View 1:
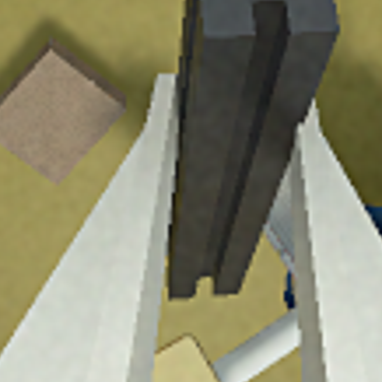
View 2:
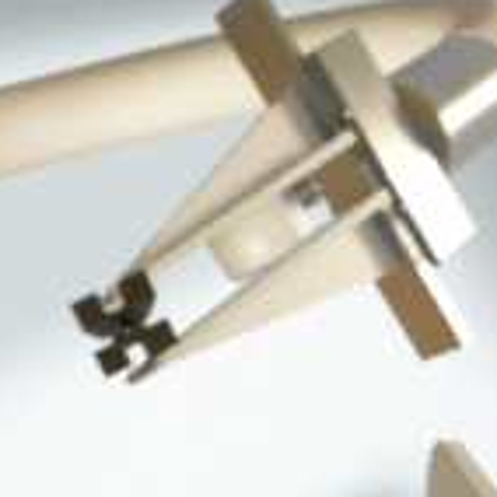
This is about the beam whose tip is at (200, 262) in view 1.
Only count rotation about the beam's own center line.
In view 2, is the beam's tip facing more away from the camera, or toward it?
Toward

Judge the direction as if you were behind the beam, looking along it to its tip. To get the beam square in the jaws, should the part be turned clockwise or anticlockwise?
Clockwise
